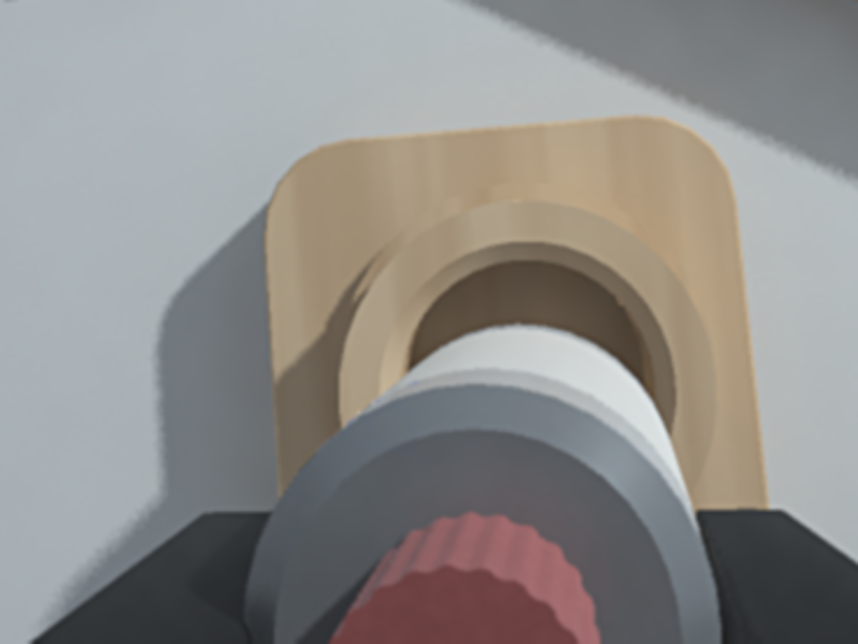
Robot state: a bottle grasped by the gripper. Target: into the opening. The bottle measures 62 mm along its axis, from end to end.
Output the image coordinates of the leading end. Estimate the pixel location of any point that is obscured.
(522, 477)
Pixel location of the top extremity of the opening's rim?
(526, 260)
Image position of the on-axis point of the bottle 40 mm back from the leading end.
(489, 595)
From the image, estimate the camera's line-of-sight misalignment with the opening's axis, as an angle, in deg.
7°
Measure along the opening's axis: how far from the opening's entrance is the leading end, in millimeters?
Hard to tell when looking along the axis: about 33 to 50 mm. A look from the side would settle it.
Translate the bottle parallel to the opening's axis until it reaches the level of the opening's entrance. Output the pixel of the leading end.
(520, 415)
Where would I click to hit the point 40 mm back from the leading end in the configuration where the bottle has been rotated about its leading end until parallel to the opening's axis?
(528, 606)
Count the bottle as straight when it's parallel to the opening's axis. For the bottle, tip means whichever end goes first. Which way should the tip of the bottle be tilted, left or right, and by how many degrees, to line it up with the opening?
Left, 3 degrees
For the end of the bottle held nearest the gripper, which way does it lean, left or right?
left
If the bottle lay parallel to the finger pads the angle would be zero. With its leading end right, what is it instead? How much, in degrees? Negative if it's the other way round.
4
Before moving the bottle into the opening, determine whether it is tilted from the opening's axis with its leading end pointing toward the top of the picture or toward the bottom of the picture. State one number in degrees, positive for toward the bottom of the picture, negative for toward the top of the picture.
1
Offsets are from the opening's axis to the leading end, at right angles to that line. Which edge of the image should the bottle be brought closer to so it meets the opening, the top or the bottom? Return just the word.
top
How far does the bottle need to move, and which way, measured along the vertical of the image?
2.3 mm toward the top
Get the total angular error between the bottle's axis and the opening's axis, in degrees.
3°
